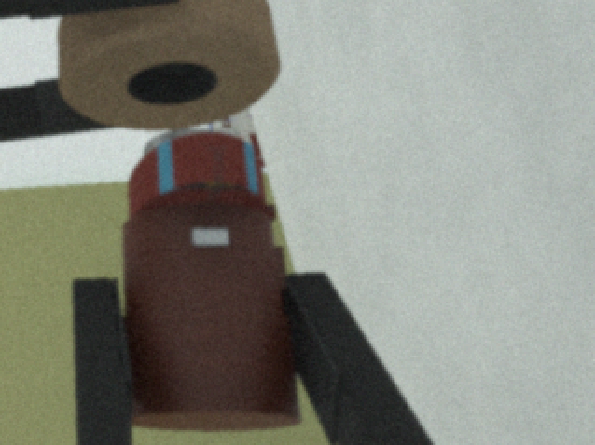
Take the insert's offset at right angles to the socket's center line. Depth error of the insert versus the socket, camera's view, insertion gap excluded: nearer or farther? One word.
nearer
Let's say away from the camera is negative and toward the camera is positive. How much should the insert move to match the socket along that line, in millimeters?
-6.4 mm
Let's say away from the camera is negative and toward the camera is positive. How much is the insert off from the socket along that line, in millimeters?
+6.4 mm
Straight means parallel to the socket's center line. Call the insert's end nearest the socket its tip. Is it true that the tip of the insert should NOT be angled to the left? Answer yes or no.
no
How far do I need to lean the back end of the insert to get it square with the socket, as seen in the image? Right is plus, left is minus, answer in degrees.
2°
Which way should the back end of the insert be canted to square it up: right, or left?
It should be canted right.
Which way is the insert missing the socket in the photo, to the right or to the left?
It's missing it to the right.
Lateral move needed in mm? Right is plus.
-2.5 mm
